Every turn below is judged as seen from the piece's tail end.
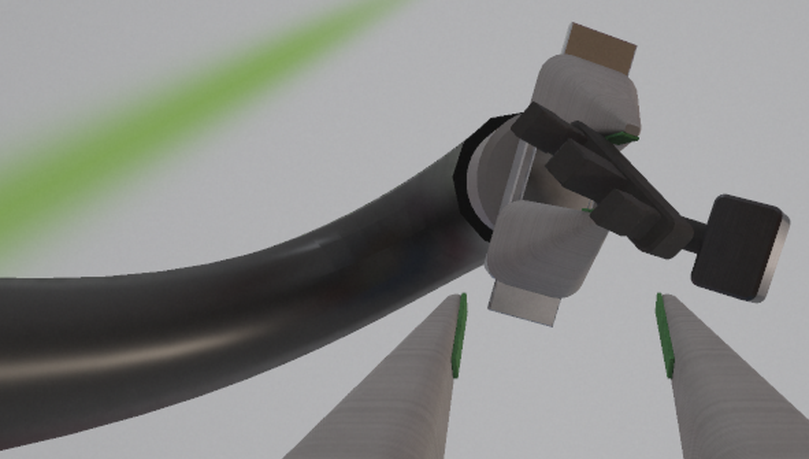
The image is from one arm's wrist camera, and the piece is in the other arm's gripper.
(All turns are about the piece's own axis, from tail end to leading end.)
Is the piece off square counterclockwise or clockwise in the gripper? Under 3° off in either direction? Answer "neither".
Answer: counterclockwise
